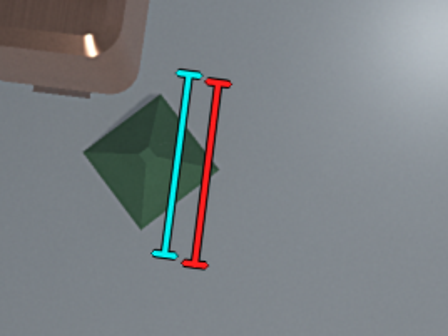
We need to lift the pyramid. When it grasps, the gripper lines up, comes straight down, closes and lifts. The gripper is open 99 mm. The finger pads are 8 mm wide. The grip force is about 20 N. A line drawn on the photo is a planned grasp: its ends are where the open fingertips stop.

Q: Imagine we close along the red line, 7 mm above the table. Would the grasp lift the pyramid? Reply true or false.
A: false
